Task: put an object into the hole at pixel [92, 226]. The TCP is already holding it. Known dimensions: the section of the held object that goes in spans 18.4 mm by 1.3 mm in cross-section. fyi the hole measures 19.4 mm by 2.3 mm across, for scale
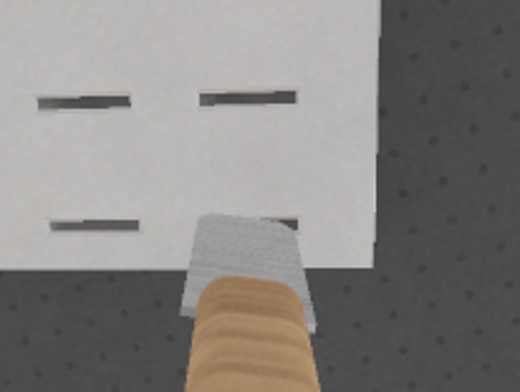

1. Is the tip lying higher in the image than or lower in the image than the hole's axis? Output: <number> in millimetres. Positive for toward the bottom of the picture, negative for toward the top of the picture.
-4

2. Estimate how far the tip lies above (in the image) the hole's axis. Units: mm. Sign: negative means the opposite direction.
4

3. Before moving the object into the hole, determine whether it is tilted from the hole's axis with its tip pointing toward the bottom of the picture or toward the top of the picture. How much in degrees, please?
0°

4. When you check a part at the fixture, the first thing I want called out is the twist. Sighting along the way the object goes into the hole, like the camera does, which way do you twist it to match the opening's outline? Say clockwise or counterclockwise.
counterclockwise

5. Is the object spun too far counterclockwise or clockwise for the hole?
Clockwise

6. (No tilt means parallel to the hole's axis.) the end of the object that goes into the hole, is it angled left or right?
left

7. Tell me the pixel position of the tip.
(245, 219)

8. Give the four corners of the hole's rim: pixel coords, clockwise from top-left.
(47, 221), (137, 220), (138, 232), (49, 232)

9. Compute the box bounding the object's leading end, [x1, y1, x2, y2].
[212, 212, 278, 225]

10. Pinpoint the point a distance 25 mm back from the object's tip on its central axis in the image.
(246, 246)

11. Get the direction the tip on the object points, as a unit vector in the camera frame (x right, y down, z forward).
[0.01, -0.40, 0.91]

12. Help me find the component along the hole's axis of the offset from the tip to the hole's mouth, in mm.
9

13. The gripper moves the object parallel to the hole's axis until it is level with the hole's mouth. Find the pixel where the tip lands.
(251, 210)

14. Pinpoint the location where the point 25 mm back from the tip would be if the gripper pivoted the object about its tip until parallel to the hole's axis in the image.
(228, 245)
